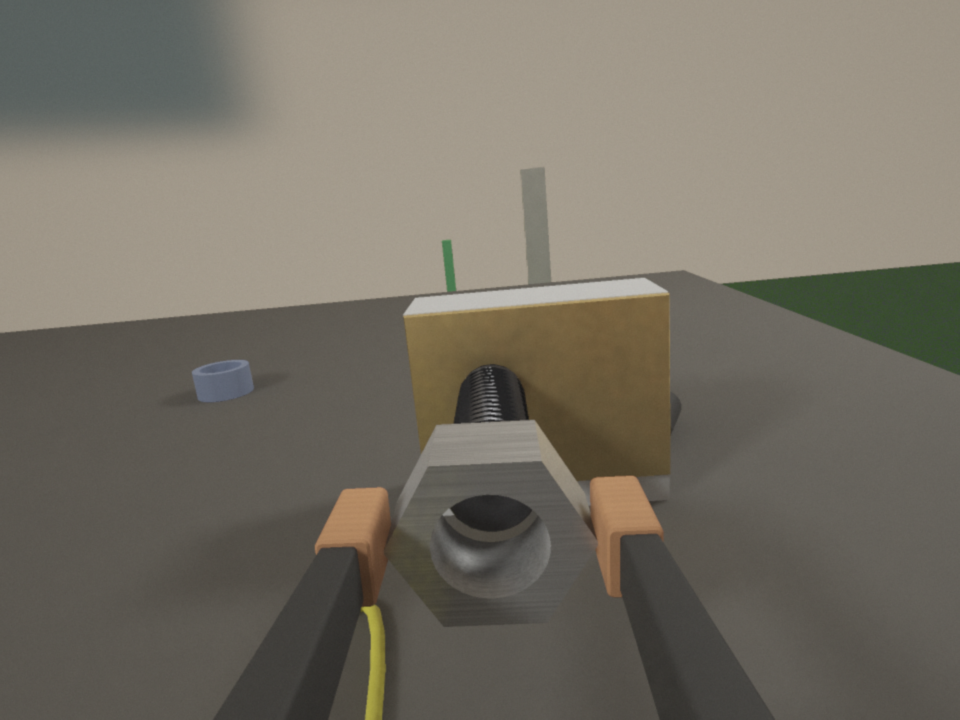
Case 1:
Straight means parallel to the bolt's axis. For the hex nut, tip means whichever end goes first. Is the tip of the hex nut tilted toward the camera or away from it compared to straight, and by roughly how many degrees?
Toward the camera, 2°
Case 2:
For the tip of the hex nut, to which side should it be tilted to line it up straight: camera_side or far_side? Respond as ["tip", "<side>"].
["tip", "far_side"]
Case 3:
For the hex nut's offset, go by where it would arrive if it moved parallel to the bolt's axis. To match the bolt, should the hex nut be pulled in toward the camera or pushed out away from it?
Pushed out
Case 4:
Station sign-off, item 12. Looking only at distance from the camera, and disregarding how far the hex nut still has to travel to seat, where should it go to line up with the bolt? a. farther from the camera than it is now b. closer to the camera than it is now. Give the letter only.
a
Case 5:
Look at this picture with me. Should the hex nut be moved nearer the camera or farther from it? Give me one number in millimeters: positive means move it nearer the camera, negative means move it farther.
-1.1 mm
